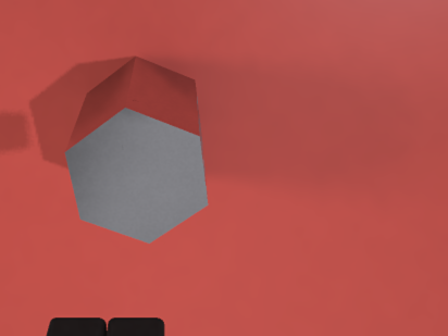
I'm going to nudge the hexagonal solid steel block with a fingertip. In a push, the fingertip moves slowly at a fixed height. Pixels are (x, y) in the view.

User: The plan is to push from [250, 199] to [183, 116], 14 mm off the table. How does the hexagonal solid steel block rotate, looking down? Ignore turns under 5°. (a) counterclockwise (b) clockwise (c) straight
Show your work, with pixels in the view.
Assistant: In the view, it goes mostly up.
The center of mass is at [142, 144]. Projected to the push's height, it's at [143, 134].
The push's line passes right of the center of mass.
Pushing up, right of the center of mass, turns it counterclockwise.
Answer: a
